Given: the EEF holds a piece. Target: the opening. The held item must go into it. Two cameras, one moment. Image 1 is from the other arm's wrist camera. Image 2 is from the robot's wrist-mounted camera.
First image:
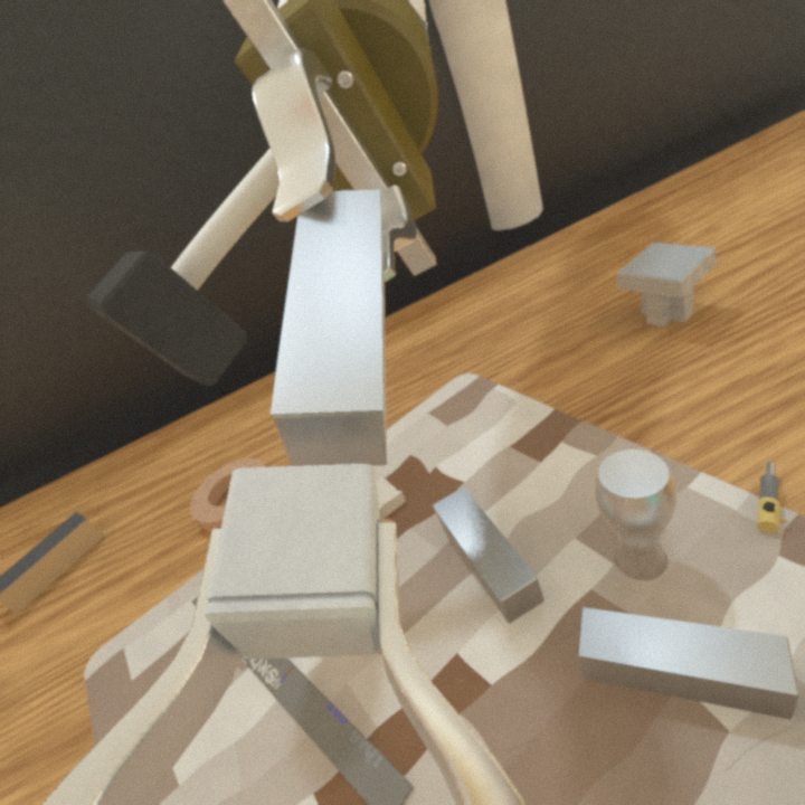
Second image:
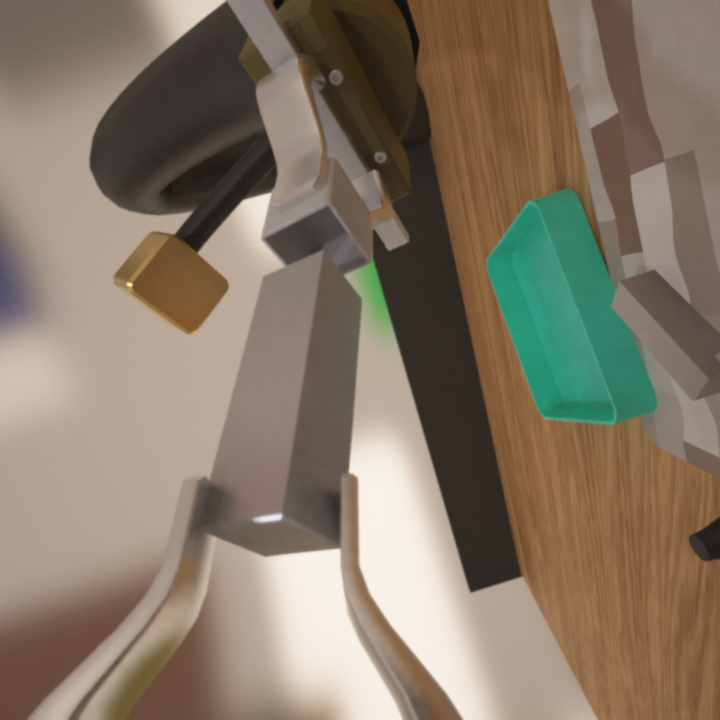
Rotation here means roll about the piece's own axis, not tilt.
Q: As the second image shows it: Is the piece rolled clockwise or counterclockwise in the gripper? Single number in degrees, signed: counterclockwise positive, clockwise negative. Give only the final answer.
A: 29.8

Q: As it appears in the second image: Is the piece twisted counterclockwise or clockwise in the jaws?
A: counterclockwise
